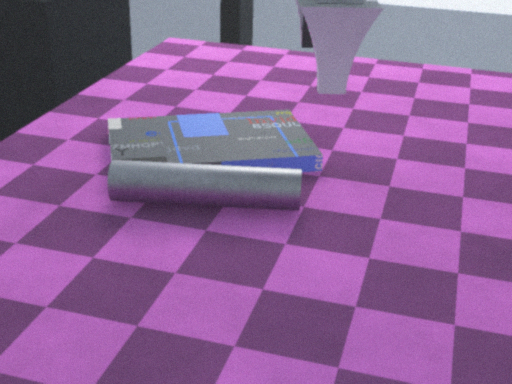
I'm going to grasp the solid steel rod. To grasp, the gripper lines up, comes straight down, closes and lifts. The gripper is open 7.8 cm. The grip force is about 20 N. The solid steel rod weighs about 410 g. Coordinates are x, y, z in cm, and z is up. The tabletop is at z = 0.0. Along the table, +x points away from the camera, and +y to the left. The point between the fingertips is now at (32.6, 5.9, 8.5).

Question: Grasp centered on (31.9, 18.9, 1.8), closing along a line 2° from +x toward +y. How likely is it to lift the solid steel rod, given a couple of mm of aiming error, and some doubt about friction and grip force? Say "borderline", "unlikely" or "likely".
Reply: unlikely

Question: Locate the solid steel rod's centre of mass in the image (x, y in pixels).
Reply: (206, 185)
